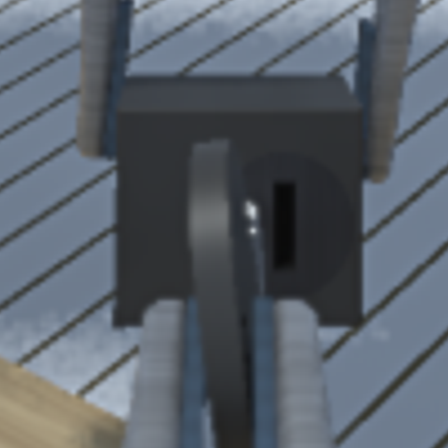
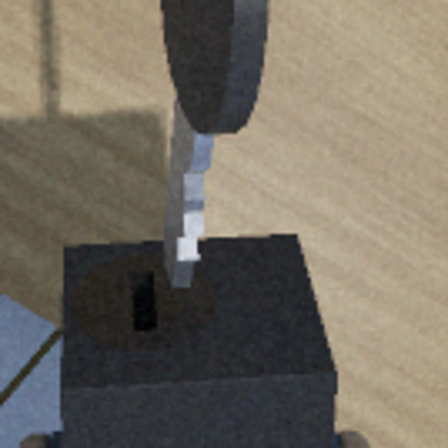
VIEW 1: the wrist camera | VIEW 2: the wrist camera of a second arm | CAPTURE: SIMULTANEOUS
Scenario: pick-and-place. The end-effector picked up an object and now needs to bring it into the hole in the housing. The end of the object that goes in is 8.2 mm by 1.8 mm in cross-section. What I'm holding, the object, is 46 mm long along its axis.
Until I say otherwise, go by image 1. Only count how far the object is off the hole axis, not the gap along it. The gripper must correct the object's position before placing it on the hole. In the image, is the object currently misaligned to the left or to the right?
To the left

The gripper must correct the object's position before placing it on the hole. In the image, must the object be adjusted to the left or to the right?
To the right

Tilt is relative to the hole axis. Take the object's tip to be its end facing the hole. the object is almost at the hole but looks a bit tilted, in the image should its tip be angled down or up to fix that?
its tip should be angled up.

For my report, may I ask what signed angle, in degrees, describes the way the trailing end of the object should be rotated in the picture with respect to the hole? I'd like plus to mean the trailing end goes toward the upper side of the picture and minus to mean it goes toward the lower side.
-2°

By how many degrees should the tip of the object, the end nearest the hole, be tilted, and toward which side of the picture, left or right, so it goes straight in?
4° to the left

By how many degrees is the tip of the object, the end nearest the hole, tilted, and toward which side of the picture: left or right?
4° to the right

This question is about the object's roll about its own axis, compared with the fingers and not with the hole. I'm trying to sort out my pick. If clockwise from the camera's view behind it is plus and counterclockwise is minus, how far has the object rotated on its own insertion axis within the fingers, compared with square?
-8°

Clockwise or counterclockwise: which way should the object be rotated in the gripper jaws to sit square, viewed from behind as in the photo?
Clockwise

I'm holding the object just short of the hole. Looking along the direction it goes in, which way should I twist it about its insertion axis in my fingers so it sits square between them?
Clockwise

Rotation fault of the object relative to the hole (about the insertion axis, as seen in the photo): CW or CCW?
CCW

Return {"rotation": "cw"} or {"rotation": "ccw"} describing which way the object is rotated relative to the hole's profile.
{"rotation": "ccw"}

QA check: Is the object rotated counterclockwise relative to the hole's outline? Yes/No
Yes
